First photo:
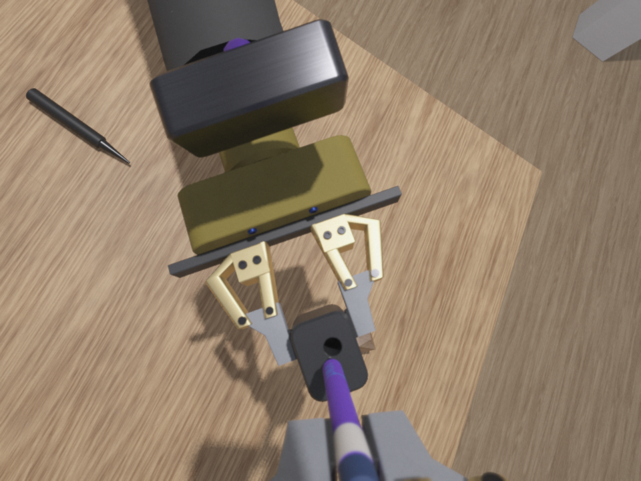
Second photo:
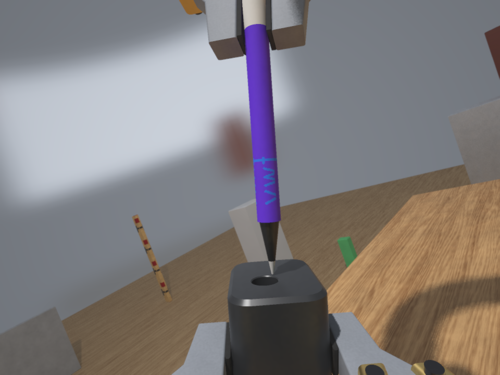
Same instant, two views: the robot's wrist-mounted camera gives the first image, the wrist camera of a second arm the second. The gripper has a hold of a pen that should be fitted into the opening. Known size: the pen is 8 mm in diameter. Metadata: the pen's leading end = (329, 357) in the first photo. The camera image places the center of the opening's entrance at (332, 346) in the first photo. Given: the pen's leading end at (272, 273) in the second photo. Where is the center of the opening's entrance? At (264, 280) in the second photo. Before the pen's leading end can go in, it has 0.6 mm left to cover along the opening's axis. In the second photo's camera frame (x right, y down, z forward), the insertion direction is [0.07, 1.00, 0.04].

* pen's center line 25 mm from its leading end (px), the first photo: (333, 373)
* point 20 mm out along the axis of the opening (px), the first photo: (335, 357)
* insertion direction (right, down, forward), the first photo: [-0.04, 0.06, 1.00]
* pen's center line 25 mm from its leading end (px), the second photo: (267, 201)
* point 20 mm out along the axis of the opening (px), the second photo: (260, 220)
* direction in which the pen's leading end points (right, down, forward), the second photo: [0.07, 1.00, 0.04]
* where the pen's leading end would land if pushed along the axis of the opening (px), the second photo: (272, 275)
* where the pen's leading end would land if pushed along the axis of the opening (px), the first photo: (329, 357)
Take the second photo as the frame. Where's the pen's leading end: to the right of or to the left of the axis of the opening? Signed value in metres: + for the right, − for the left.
0.0028
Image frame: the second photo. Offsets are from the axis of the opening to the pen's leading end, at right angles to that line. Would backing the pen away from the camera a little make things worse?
Yes
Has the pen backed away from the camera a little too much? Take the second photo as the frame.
Yes
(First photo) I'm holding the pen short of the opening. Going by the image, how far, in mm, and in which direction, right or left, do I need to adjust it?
1.5 mm, right
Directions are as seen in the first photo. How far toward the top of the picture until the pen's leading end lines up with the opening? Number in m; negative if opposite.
0.0049
